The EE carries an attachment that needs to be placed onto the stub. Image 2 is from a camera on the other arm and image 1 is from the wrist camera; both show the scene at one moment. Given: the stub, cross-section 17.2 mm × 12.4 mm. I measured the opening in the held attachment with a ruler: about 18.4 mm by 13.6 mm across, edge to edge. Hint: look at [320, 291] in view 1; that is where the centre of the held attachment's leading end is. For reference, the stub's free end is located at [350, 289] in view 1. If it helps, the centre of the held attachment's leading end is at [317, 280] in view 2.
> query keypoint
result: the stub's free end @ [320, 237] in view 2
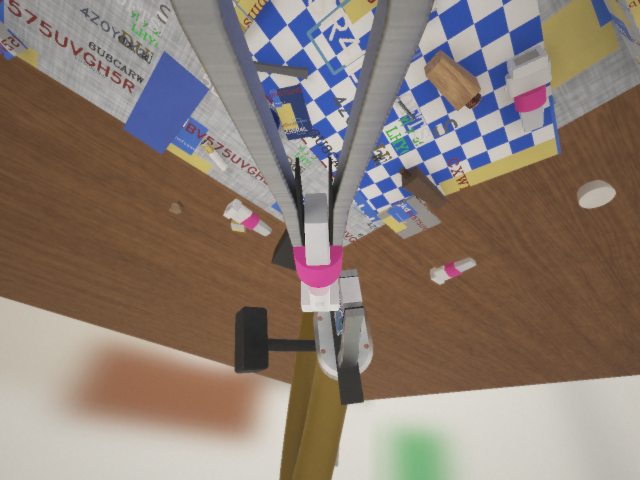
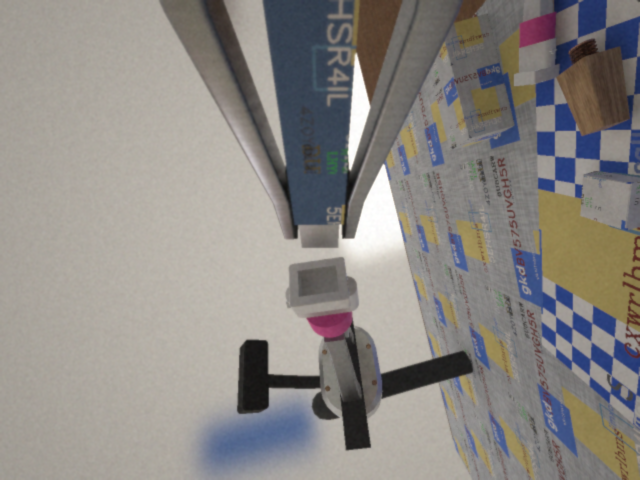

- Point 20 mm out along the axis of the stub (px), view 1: [353, 278]
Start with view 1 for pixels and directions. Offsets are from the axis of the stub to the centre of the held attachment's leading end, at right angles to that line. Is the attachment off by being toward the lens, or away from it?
Toward the lens, 5 mm.
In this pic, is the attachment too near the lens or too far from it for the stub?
Too near
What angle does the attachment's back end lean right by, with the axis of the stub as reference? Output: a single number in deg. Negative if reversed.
-1
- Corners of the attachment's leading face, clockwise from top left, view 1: [302, 272], [337, 271], [339, 311], [301, 312]
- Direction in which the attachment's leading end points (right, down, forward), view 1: [0.00, 0.57, 0.82]
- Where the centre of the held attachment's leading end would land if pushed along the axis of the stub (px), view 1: [320, 294]
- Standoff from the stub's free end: 7 mm
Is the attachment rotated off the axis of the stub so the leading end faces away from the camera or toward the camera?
Toward
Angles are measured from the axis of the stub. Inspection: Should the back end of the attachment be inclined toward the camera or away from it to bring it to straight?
The back end should be inclined 8° toward the camera.
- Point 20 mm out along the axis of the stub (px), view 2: [320, 258]
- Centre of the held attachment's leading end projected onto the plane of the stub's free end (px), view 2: [317, 273]
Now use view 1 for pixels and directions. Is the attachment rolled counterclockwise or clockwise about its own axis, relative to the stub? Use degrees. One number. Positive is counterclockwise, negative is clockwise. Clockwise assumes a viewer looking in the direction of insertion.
-5
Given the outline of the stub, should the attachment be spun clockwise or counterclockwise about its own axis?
Counterclockwise
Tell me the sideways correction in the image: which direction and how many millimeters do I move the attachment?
Right, 19 mm
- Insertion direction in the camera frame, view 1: [0.00, 0.46, 0.89]
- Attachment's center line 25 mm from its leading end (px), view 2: [325, 301]
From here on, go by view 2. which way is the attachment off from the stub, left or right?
left
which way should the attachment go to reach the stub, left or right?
right
